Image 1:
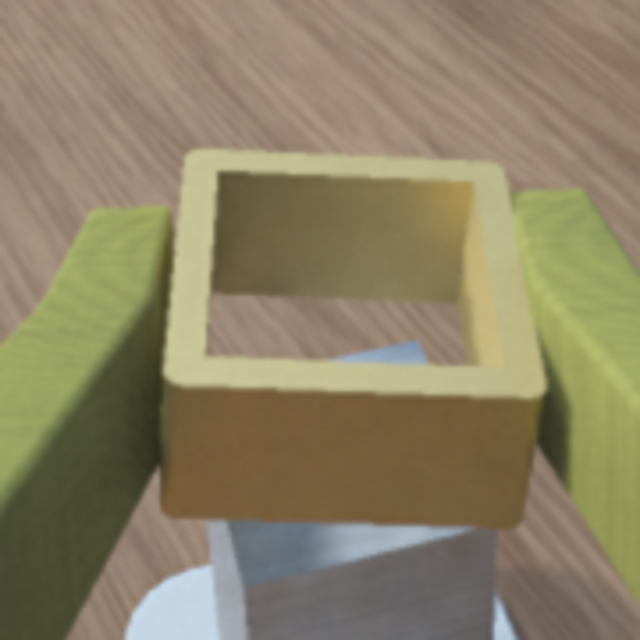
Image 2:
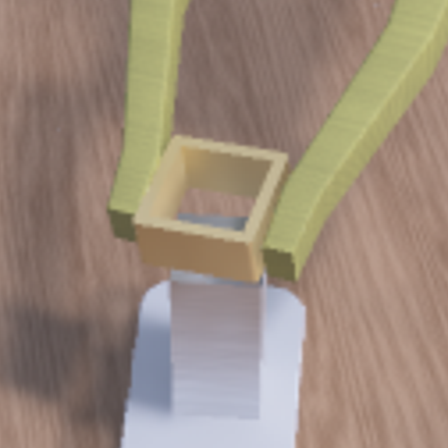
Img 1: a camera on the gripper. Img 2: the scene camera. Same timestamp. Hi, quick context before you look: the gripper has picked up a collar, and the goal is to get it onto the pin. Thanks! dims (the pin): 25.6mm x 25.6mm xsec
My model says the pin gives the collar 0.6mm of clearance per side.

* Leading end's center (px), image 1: (337,390)
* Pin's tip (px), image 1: (337,453)
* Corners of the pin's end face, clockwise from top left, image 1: (193,390), (418,339), (497,523), (242,587)
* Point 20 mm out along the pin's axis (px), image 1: (331,308)
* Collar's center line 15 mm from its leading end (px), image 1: (349,274)
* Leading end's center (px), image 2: (218,229)
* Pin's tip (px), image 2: (219,249)
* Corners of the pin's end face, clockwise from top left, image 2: (178,213), (268,218), (262,287), (169,281)
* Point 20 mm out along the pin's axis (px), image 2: (219,200)
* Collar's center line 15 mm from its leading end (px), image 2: (211,191)
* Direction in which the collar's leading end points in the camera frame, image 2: [0.10, 0.63, 0.77]
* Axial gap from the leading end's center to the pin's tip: 0.0086 m
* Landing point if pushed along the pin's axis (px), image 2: (218,250)
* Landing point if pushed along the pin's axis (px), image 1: (340,450)

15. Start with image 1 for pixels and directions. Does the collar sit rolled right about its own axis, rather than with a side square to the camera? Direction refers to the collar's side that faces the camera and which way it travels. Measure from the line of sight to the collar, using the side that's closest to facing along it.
Yes

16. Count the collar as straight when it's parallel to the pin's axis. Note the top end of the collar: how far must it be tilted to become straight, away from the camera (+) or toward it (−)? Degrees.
-1.8°

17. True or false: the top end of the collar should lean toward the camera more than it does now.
True

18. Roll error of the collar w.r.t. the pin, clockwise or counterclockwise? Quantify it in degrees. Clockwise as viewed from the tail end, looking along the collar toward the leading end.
Clockwise, 13.7°

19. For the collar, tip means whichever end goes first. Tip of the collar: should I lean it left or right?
Right.

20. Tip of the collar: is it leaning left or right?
Left.

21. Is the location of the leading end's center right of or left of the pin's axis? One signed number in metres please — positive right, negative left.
0.0003
